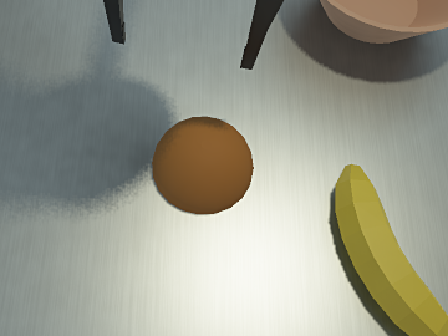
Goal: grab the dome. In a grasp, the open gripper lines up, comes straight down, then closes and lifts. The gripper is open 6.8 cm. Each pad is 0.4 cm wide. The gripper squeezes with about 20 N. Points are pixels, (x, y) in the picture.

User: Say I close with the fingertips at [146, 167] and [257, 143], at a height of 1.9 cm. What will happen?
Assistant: It slips out of the fingers as they lift.
